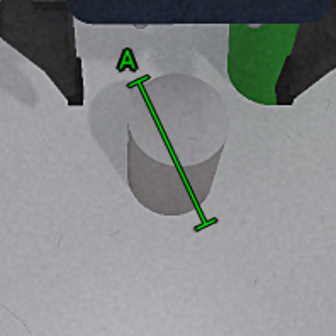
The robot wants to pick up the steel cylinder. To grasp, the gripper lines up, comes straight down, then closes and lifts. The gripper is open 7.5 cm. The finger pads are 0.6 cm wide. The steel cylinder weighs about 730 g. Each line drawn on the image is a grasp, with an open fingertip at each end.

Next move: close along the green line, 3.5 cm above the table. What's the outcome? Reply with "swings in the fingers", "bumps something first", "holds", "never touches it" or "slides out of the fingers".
holds
